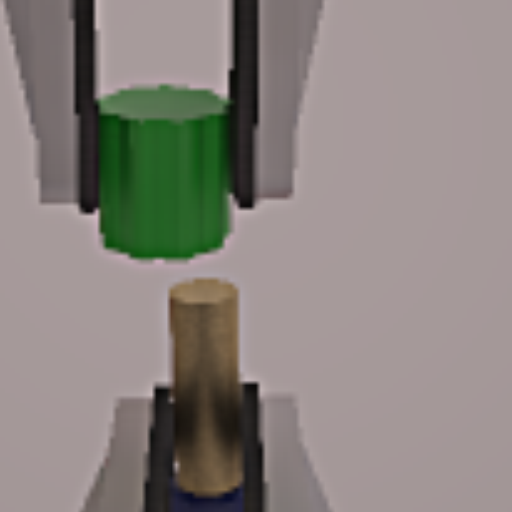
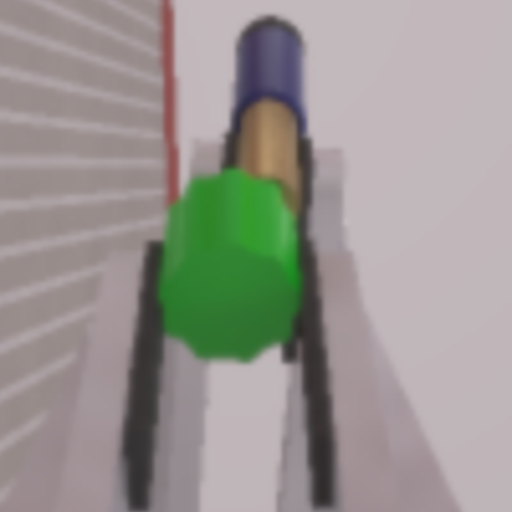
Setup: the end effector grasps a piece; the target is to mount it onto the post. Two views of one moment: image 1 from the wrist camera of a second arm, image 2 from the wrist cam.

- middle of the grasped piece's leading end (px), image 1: (164, 237)
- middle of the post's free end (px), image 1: (203, 290)
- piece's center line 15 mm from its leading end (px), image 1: (163, 120)
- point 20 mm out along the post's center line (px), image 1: (198, 133)
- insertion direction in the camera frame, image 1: [0.03, 0.97, 0.23]
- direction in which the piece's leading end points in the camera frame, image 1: [-0.01, 0.96, 0.28]
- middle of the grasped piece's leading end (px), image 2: (230, 224)
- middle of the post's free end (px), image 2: (266, 206)
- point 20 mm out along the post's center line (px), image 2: (264, 286)
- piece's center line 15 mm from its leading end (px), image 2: (229, 293)
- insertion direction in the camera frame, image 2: [0.06, -0.28, 0.96]
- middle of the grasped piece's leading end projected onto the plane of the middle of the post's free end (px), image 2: (232, 199)
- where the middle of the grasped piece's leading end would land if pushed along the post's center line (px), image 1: (166, 290)
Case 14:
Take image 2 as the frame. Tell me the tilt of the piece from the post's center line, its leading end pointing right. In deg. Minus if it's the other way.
-2
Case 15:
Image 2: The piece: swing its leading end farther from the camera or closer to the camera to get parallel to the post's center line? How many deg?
farther, 3°
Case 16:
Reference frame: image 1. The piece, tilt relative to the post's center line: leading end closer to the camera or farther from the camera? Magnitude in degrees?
farther, 3°
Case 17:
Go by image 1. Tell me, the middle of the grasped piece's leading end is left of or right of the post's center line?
left
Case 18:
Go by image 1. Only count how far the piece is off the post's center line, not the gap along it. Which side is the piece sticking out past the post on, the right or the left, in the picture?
left
